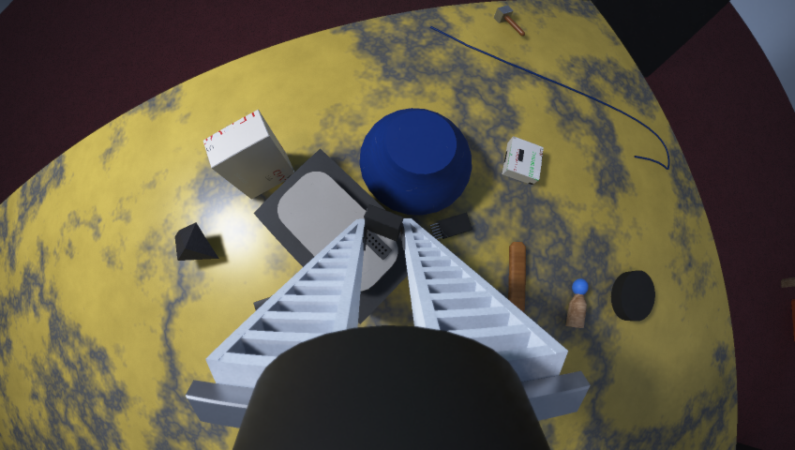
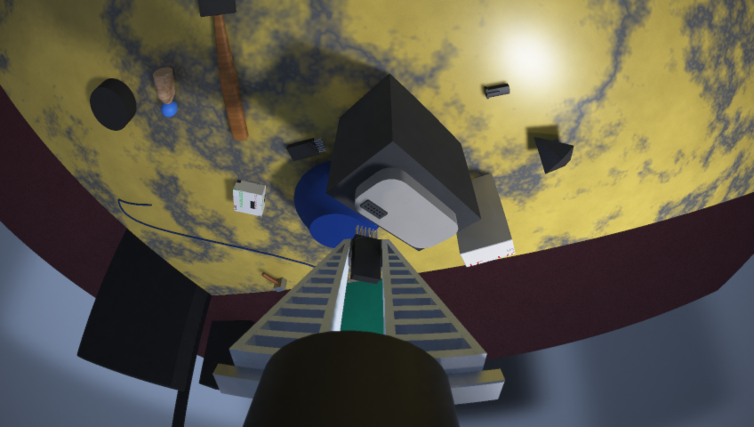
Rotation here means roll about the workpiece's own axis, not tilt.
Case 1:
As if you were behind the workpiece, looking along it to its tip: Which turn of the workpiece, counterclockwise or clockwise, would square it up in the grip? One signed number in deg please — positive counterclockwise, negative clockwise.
+23

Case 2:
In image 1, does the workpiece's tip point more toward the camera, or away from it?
Away

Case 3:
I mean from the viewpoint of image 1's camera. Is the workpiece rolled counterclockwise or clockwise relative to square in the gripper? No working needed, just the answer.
Clockwise
